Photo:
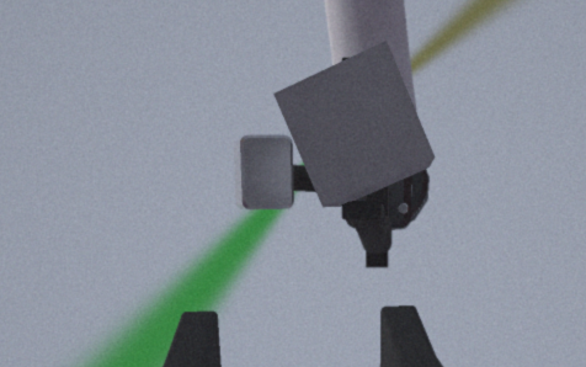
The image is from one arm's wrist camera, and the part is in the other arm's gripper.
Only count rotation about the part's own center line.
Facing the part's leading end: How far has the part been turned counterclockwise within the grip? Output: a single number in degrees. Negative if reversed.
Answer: +23
